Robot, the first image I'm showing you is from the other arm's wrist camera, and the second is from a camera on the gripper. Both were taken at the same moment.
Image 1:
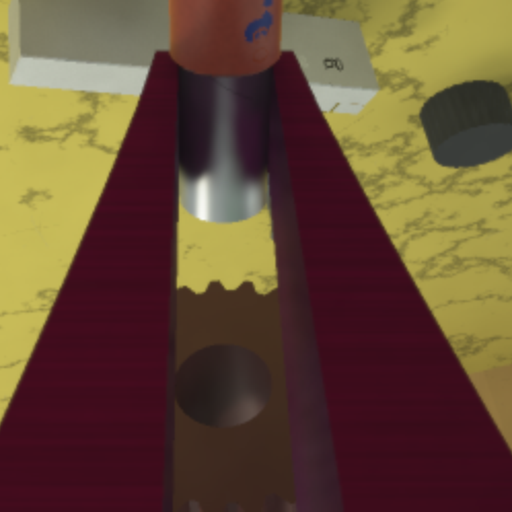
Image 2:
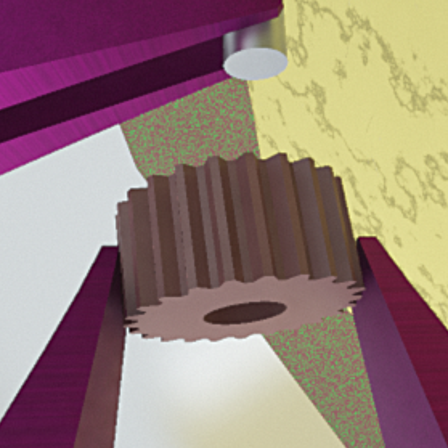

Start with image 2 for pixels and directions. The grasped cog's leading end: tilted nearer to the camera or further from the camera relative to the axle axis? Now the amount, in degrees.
further, 5°
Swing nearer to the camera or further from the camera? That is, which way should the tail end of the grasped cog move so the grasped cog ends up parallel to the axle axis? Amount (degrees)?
further, 5°
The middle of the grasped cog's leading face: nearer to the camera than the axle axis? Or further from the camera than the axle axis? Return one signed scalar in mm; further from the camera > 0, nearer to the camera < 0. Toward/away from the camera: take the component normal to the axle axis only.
0.2
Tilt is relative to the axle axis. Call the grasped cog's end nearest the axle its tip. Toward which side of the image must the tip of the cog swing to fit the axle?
Right
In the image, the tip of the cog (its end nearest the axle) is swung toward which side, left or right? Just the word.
left
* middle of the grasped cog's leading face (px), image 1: (222, 383)
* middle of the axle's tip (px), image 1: (222, 196)
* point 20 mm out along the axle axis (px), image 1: (221, 309)
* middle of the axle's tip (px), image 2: (256, 64)
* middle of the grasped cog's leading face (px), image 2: (229, 205)
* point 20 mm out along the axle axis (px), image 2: (261, 161)
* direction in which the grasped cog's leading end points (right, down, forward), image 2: [-0.13, -0.92, 0.37]
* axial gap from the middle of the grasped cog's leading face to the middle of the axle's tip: 28.2 mm
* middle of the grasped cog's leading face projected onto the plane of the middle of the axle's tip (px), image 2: (223, 67)
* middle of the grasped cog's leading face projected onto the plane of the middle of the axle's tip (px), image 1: (225, 223)
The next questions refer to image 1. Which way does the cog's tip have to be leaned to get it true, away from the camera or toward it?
Away
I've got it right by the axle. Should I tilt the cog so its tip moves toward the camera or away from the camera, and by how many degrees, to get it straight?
Tip away from the camera, 6°
